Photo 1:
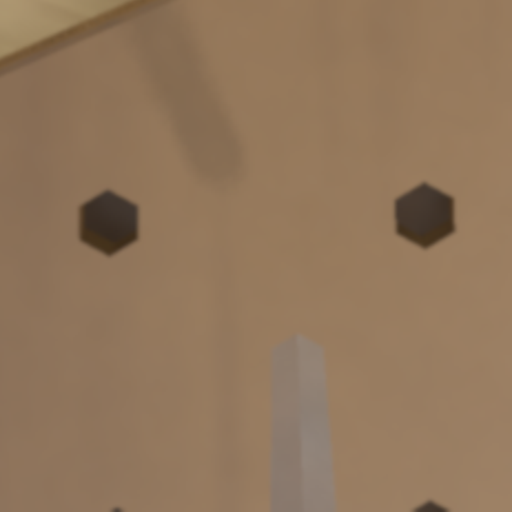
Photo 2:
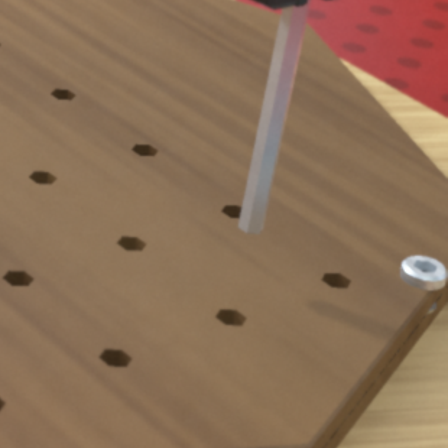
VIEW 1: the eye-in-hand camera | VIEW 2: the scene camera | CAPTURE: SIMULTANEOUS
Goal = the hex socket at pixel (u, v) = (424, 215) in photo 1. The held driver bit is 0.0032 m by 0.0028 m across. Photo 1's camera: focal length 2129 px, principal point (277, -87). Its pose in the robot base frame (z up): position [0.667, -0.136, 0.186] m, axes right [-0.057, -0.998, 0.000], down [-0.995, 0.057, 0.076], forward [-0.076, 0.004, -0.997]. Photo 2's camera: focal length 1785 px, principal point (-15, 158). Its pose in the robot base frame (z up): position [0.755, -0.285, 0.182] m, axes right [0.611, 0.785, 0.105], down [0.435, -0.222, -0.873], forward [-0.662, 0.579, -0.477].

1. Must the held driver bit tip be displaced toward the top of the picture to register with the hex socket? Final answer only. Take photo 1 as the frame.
yes
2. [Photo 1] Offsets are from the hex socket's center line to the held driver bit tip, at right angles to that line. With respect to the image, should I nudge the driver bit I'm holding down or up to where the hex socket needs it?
up
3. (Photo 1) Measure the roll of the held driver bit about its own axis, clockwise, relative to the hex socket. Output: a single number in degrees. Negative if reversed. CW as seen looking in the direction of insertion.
0
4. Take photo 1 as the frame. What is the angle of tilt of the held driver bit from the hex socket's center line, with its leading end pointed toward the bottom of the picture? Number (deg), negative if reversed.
0
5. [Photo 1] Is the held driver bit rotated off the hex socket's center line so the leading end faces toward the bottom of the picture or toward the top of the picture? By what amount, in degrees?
0 degrees
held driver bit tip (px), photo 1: (297, 361)
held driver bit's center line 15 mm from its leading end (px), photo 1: (301, 452)
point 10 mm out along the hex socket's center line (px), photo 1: (438, 257)
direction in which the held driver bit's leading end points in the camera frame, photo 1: [0.00, -0.08, 1.00]
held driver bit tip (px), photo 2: (250, 229)
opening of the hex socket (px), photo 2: (231, 317)
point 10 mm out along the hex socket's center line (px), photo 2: (245, 246)
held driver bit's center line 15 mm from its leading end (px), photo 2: (272, 120)
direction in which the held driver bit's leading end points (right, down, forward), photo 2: [-0.11, 0.87, 0.48]
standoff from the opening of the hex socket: 6.9 mm
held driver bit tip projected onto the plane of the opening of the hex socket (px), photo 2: (240, 276)
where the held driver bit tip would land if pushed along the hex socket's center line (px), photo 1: (296, 326)
